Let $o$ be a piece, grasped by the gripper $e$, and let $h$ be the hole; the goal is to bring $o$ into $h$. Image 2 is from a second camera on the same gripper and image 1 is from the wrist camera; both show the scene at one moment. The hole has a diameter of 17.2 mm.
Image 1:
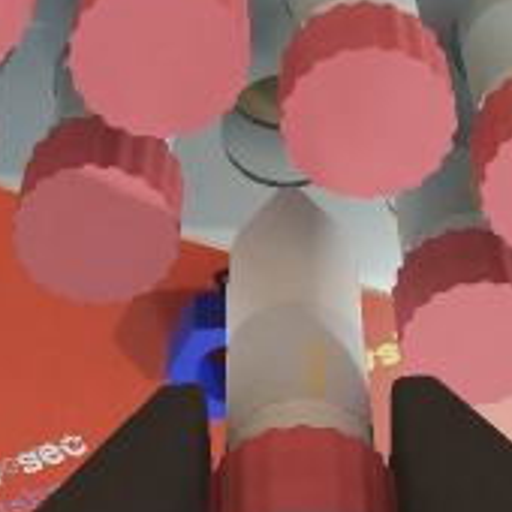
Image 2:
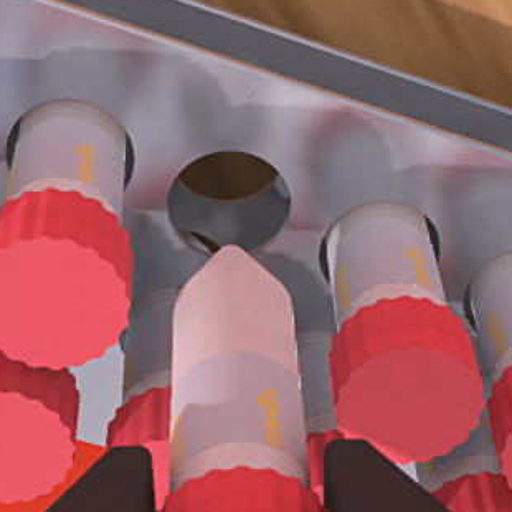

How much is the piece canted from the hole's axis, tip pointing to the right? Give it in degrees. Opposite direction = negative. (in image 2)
0

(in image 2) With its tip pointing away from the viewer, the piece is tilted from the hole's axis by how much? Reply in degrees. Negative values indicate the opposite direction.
0

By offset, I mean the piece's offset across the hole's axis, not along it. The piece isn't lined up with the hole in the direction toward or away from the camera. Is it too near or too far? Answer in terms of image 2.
Too near

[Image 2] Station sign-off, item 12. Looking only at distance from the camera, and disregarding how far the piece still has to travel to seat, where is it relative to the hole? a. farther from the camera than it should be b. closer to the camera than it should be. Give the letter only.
b

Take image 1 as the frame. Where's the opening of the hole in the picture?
(287, 132)

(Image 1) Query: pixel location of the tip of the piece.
(290, 198)

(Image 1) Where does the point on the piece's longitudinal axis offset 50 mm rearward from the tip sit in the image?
(300, 482)

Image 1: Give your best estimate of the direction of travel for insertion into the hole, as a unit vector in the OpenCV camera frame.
[-0.02, -0.63, 0.78]

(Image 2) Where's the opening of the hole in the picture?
(229, 207)

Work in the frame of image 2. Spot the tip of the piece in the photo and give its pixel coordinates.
(230, 257)

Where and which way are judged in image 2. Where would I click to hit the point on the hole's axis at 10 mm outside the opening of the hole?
(230, 245)

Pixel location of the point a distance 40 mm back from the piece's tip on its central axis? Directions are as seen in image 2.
(238, 457)

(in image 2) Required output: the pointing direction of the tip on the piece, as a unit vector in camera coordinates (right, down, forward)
[-0.02, -0.63, 0.78]

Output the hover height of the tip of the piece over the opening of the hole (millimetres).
14.4 mm

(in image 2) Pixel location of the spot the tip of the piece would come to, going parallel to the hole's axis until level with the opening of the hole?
(228, 200)

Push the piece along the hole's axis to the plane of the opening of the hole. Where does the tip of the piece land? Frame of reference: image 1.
(287, 138)

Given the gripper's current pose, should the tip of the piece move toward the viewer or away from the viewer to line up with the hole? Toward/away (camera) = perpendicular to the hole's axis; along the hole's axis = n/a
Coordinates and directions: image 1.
toward

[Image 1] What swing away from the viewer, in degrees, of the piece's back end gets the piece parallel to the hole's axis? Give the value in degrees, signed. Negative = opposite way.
0
